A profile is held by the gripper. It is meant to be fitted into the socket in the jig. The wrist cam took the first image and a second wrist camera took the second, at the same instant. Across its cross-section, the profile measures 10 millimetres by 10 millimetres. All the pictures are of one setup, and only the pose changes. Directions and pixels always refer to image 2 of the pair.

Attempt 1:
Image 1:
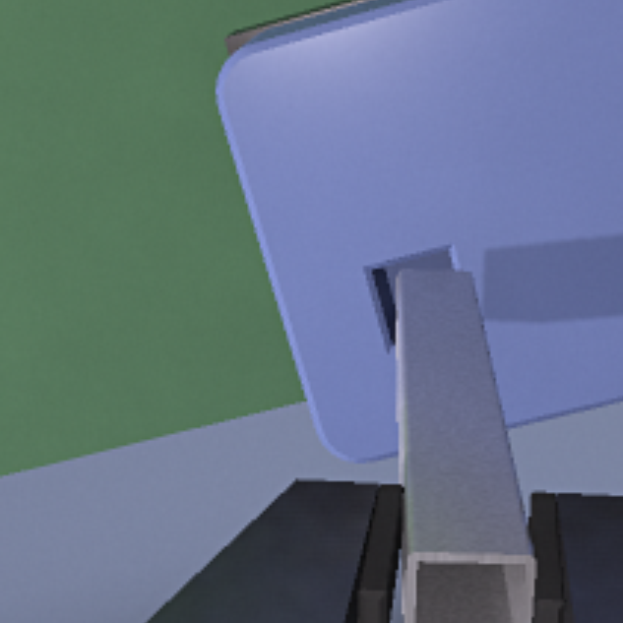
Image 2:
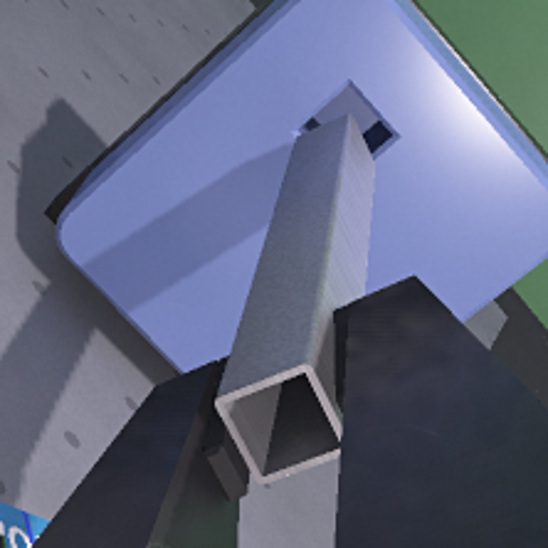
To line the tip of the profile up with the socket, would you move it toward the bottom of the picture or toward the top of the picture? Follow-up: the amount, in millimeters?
up, 1.5 mm
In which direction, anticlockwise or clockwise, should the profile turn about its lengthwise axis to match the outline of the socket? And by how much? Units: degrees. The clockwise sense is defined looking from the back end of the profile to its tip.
anticlockwise, 16.8°
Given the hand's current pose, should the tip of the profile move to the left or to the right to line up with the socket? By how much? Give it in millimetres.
right, 1.4 mm
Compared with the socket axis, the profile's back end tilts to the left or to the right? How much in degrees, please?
left, 1.9°
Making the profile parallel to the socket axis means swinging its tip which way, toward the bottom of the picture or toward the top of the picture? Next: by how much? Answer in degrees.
down, 1.1°
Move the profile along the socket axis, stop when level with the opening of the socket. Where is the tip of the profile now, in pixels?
[336, 143]

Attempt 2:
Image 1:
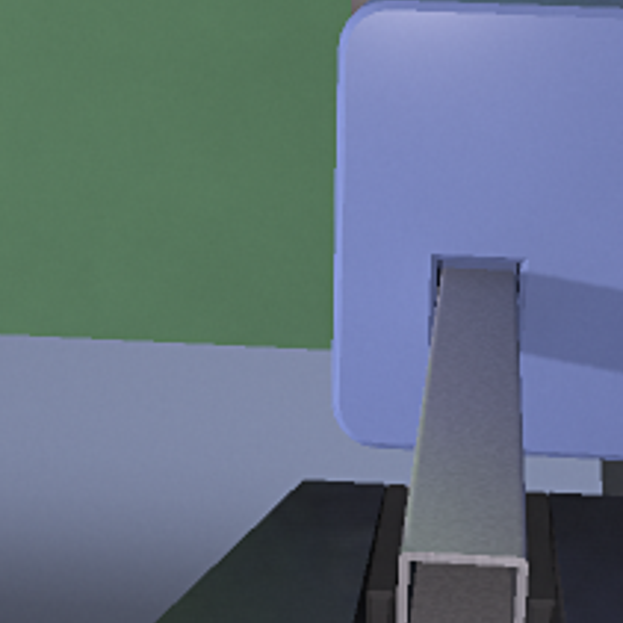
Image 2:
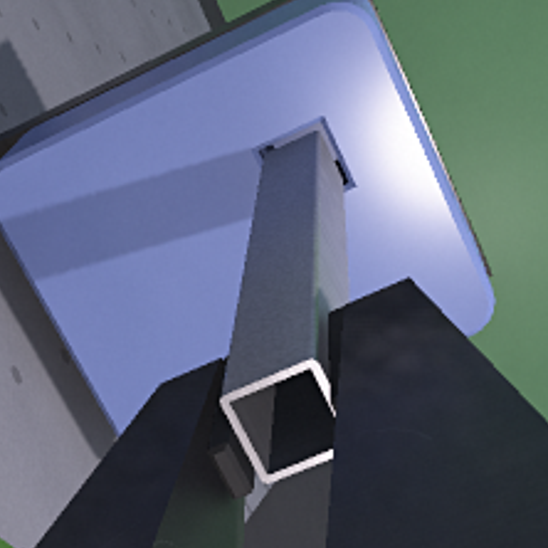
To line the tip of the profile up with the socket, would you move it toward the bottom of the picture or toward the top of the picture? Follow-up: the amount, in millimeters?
0.0 mm
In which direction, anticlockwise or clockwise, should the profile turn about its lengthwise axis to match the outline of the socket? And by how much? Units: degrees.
0.0°
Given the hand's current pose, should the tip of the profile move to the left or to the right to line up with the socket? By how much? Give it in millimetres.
0.0 mm
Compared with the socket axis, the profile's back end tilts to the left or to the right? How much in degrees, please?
0.0°
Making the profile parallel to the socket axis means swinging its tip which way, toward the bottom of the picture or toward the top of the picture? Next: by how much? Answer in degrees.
0.0°
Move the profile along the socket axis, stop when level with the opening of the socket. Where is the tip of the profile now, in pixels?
[303, 167]

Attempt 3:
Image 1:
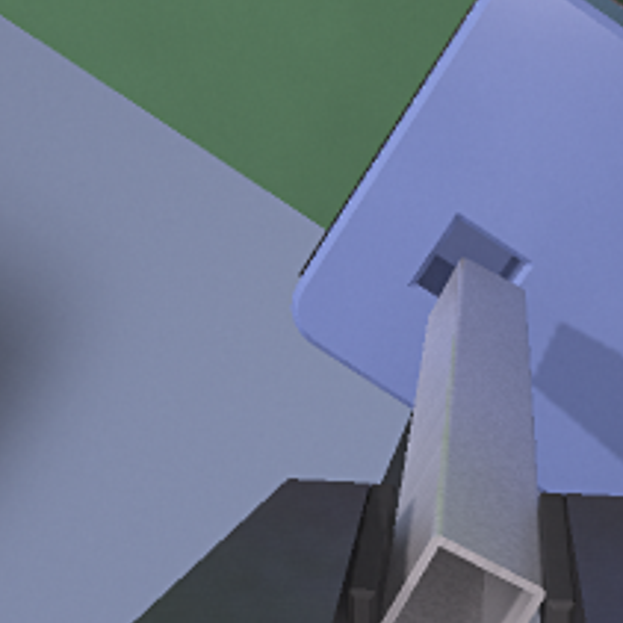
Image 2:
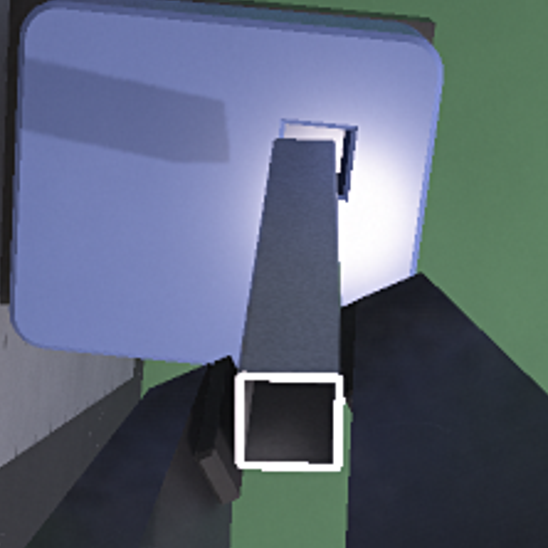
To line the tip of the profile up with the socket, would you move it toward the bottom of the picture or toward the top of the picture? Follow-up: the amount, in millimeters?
down, 0.4 mm
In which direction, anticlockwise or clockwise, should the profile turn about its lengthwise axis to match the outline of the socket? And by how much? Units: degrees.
clockwise, 5.0°
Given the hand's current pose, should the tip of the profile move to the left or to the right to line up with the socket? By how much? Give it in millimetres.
right, 2.0 mm
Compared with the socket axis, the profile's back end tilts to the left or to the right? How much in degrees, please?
left, 1.5°
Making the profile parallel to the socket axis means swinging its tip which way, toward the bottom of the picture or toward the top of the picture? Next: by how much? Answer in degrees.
down, 3.2°
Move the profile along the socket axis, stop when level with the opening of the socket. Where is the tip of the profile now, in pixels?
[302, 158]

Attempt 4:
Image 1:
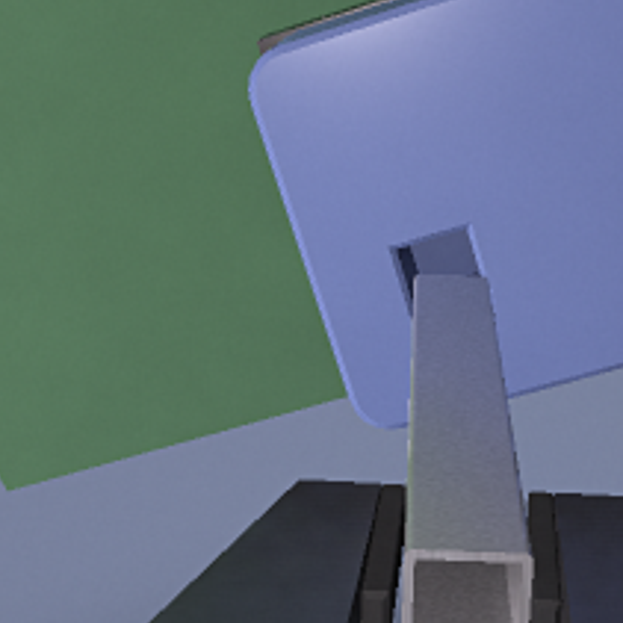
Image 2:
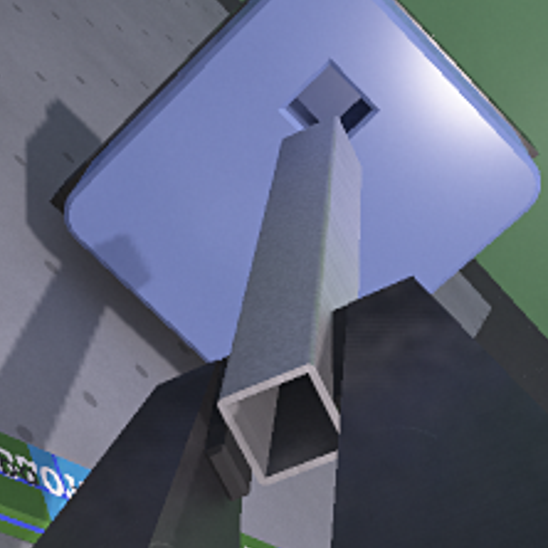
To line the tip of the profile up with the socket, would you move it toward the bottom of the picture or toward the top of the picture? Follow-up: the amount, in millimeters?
up, 2.0 mm
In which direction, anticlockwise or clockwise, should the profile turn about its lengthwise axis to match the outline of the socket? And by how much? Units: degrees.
anticlockwise, 19.0°
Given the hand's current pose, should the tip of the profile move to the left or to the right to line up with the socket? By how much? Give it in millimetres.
right, 1.1 mm
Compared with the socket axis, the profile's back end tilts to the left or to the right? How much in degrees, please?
left, 1.8°
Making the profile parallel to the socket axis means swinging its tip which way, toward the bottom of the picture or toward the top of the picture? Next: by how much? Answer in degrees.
down, 1.8°
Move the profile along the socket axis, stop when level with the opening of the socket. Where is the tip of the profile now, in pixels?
[321, 121]

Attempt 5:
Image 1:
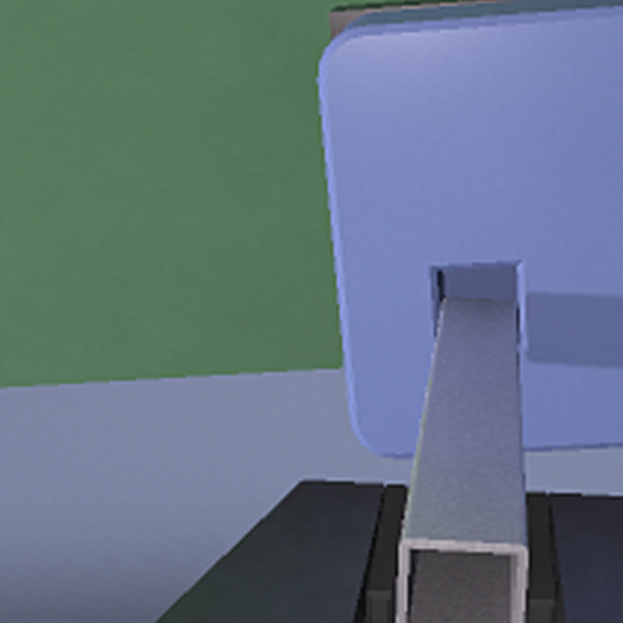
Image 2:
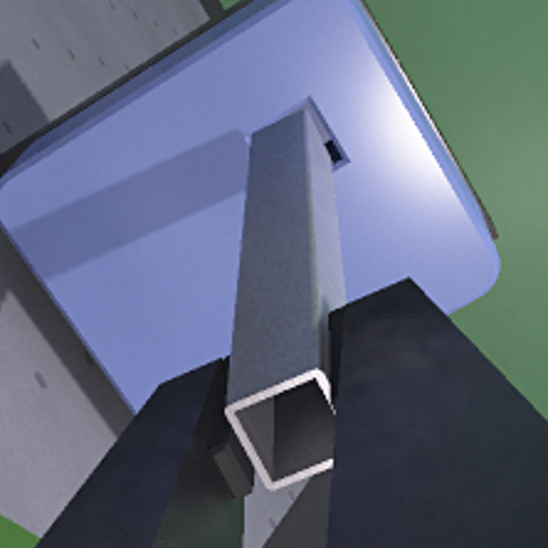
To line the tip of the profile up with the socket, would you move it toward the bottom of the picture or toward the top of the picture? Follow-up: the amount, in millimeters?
down, 1.7 mm
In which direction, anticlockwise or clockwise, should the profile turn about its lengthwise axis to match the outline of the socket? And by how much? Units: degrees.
anticlockwise, 6.3°
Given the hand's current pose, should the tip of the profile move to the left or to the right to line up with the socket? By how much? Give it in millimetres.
right, 0.8 mm
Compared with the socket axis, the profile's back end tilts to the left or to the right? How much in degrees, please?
right, 1.5°
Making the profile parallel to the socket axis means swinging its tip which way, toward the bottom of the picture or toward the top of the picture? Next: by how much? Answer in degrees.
down, 2.6°
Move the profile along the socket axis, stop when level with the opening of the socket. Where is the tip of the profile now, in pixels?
[292, 139]

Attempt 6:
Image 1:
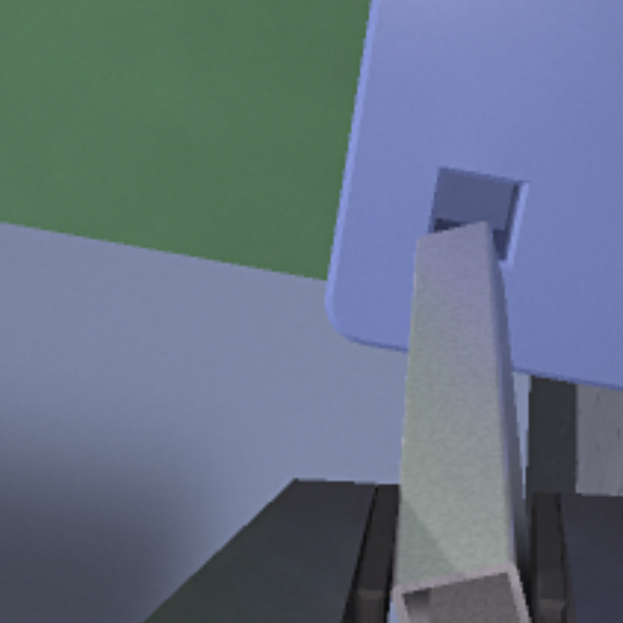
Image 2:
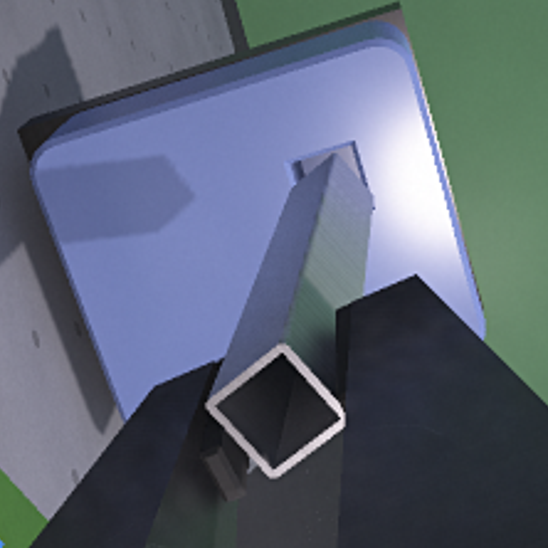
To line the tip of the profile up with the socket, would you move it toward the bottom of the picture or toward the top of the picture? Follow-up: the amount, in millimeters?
down, 2.8 mm
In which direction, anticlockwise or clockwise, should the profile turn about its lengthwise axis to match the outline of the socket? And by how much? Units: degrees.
clockwise, 23.8°
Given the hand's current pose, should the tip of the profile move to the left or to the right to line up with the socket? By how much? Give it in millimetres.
left, 0.7 mm
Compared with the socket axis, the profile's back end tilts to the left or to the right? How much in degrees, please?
left, 2.2°
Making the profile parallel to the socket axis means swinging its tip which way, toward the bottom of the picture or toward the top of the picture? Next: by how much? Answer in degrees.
up, 1.9°
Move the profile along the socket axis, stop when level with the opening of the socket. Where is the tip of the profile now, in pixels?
[333, 169]
